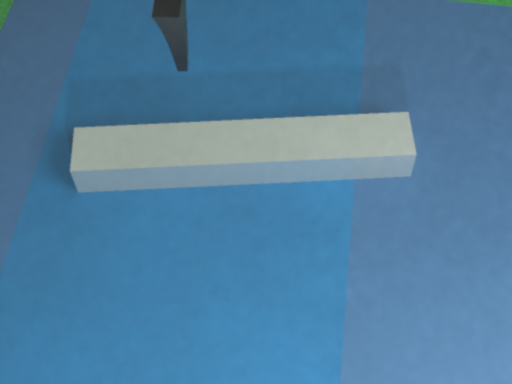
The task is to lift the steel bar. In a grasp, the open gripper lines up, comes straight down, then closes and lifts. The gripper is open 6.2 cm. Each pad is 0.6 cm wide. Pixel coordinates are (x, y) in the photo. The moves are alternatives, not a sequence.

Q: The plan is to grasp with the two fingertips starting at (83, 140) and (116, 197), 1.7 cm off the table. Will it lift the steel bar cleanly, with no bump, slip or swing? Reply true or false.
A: false

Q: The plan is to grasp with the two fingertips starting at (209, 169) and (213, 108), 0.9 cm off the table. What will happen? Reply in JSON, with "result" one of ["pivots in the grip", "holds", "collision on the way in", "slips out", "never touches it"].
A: {"result": "collision on the way in"}
